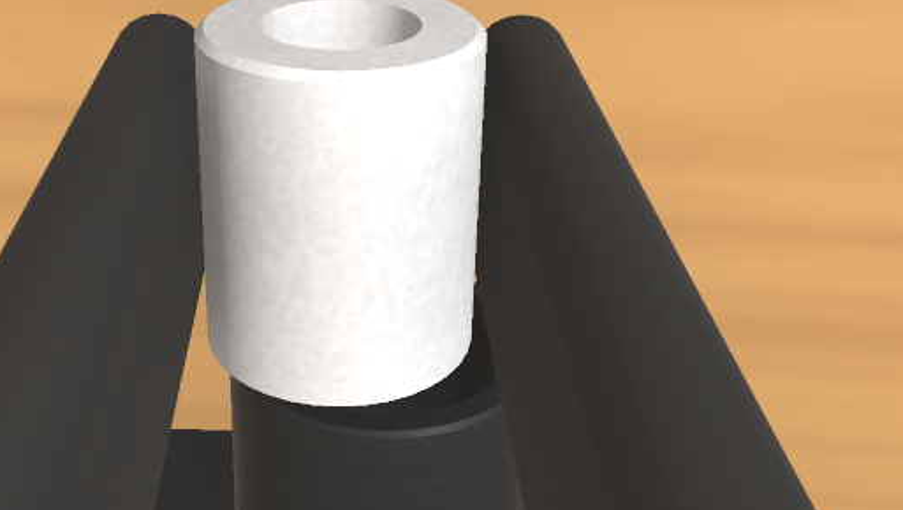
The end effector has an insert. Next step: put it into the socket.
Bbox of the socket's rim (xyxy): [257, 272, 511, 414]
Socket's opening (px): (383, 336)
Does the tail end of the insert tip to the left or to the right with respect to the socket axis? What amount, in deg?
0 degrees
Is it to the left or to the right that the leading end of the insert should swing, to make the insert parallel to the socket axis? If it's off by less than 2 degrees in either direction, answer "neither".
neither
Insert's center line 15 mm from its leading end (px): (340, 157)
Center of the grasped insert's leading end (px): (339, 326)
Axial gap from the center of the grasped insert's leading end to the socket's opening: 3 mm
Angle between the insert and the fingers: 90 degrees
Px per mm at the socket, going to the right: 11.9
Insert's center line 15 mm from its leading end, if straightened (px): (340, 157)
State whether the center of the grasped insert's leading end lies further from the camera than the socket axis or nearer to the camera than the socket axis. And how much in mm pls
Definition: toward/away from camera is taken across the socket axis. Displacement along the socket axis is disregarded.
3 mm nearer
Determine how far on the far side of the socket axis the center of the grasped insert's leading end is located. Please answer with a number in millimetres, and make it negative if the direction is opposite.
-3
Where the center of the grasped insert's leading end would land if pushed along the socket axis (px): (339, 357)
